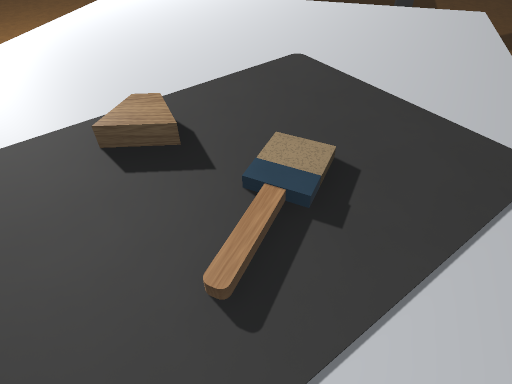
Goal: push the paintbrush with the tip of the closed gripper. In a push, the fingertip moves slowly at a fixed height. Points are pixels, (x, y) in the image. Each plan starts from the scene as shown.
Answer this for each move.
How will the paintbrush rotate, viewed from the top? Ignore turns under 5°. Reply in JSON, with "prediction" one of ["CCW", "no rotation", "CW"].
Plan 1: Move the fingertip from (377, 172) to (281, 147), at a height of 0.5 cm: {"prediction": "CCW"}
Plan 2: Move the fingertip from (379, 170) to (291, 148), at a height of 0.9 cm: {"prediction": "CCW"}
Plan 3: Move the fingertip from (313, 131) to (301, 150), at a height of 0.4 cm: {"prediction": "no rotation"}
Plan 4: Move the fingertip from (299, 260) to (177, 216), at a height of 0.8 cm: {"prediction": "CW"}
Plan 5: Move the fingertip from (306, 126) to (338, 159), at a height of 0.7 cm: {"prediction": "CW"}
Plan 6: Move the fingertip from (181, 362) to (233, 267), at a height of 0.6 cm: {"prediction": "no rotation"}
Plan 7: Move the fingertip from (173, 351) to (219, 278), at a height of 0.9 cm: {"prediction": "no rotation"}
